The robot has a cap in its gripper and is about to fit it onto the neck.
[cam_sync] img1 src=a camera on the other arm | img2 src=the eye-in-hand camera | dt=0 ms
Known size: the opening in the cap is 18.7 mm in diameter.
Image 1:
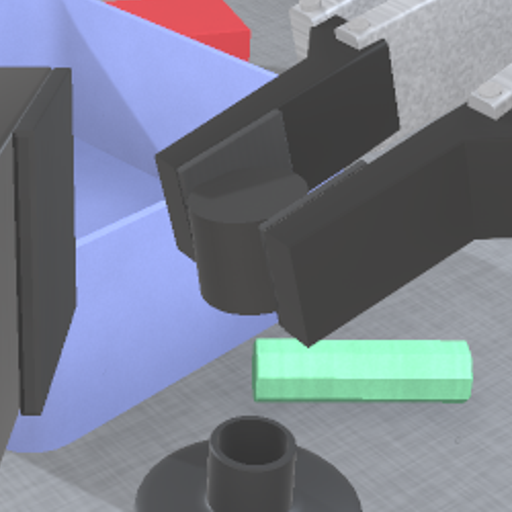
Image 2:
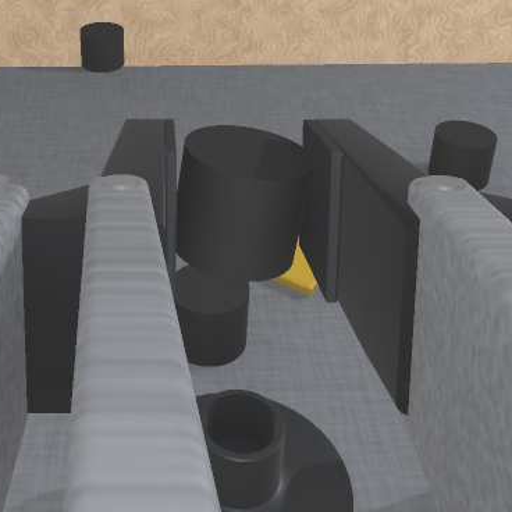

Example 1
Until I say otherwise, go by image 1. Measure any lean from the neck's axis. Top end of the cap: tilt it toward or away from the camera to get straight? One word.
toward
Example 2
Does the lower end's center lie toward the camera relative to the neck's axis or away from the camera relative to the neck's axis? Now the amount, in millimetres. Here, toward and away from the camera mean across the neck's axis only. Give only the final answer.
toward, 5 mm
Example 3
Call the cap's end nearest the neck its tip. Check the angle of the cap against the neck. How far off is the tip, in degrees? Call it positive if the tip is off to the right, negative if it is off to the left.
+10°
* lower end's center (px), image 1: (259, 284)
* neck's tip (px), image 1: (253, 441)
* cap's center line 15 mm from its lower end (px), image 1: (250, 212)
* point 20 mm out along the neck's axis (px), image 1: (258, 357)
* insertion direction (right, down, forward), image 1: [-0.05, 0.93, 0.38]
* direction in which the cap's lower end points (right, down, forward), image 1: [0.12, 0.93, 0.34]
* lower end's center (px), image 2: (231, 247)
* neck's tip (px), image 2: (240, 422)
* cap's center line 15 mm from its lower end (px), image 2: (245, 170)
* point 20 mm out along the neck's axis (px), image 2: (245, 344)
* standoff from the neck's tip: 39 mm
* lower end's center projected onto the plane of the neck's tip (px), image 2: (223, 408)
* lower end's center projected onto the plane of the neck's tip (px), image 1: (248, 456)
